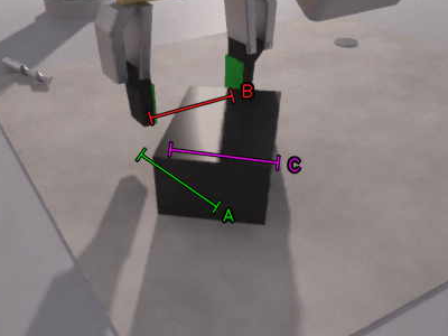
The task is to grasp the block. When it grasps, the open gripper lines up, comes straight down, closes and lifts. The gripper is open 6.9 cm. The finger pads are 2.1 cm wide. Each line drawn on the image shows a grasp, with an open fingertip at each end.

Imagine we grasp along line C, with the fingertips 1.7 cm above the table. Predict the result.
It's held firmly, and lifts cleanly.
